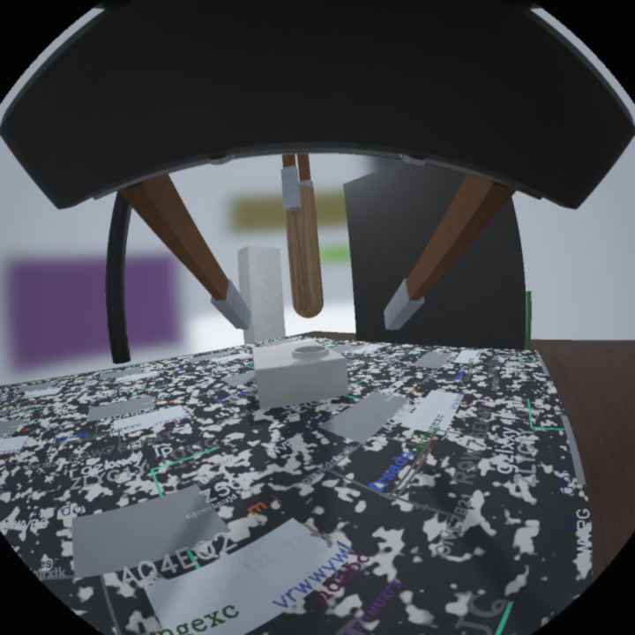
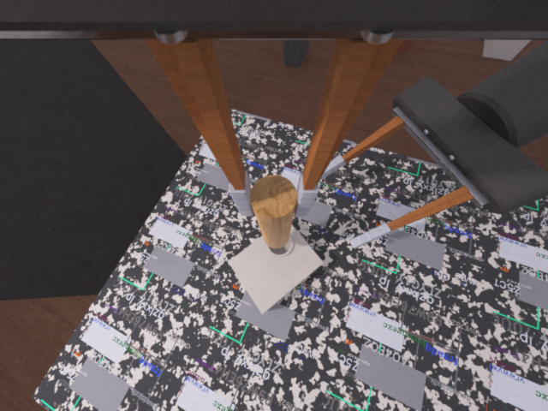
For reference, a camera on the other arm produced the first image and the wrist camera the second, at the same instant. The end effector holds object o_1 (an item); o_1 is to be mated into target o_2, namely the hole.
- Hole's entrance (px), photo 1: (310,348)
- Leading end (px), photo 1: (309,318)
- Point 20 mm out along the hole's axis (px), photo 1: (308,327)
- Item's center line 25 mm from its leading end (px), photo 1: (307,291)
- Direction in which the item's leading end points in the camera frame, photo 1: [0.09, 0.99, 0.14]
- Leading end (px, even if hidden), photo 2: (276,238)
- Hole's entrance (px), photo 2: (279,243)
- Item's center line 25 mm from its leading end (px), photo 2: (275,233)
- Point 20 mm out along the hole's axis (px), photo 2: (278,240)
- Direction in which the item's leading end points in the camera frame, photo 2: [0.02, 0.36, 0.93]
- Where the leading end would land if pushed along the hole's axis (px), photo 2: (277,242)
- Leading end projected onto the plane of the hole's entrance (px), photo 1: (311,348)
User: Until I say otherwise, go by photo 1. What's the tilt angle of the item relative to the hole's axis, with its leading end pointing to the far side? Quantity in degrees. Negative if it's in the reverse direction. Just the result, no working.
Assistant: 3
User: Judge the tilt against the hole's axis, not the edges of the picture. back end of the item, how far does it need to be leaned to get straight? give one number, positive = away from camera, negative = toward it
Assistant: +3°
